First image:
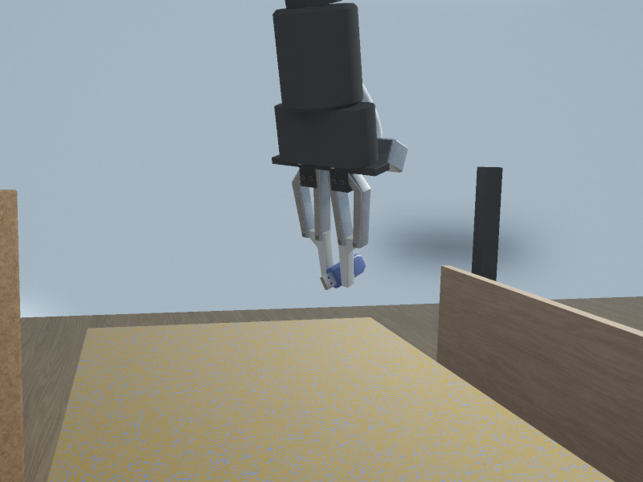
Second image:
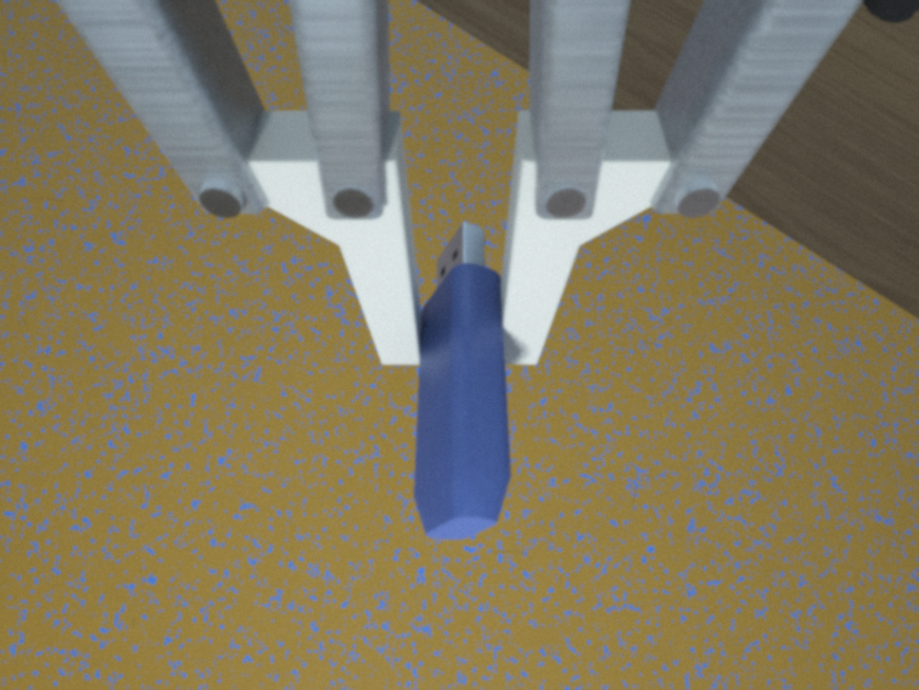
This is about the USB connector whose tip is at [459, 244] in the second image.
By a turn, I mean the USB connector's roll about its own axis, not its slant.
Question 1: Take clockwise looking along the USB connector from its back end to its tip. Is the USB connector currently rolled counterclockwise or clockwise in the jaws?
clockwise
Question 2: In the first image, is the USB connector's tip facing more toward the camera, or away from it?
toward
